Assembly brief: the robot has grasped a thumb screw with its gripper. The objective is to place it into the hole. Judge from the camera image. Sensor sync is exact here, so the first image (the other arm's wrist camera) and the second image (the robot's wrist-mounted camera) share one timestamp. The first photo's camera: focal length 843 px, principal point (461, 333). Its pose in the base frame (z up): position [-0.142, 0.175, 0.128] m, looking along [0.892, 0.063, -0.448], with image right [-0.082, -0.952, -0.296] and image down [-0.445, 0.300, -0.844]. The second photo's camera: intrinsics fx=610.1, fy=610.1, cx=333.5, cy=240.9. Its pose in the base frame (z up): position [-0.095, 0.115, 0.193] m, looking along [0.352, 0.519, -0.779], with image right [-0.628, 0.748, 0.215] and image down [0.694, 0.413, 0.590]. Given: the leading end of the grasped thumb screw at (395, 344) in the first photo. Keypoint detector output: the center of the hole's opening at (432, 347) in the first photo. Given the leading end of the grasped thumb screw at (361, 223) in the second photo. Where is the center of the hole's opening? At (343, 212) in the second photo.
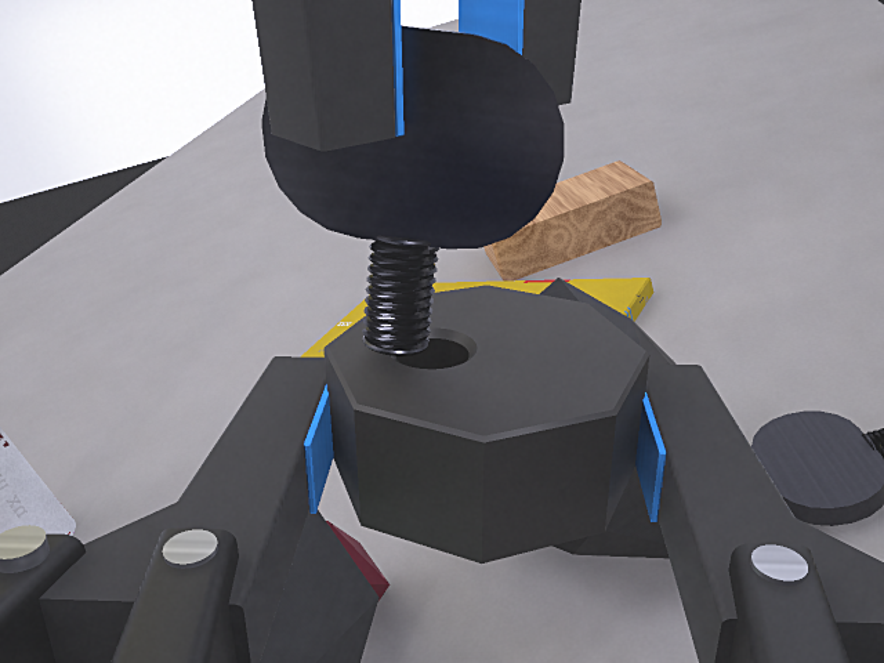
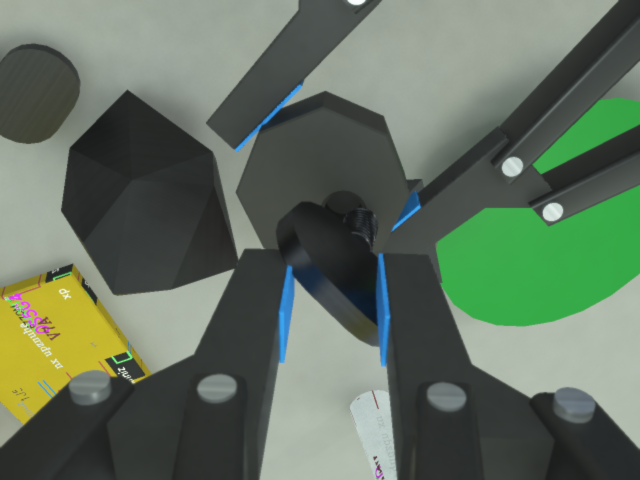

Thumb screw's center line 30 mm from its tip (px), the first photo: (420, 79)
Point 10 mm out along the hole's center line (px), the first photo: (431, 270)
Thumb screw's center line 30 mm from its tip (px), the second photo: (340, 289)
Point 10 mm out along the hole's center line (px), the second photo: (343, 231)
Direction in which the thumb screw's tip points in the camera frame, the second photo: [0.17, -0.43, 0.89]
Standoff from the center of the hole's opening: 1.2 mm
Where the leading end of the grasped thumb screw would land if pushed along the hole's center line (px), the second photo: (361, 220)
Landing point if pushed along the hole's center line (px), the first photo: (395, 352)
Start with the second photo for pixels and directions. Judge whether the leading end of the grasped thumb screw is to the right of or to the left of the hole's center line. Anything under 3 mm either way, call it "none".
Right
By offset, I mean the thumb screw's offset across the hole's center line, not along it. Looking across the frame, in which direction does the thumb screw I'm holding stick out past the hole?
To the right.
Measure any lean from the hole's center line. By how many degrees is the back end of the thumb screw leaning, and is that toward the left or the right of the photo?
9°, toward the left.
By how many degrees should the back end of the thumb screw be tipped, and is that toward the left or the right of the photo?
9°, toward the right.
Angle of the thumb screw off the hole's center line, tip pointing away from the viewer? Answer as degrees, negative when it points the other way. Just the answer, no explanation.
1
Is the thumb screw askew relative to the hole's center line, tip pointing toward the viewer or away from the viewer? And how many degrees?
Away, 1°
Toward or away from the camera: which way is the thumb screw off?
Away from the camera
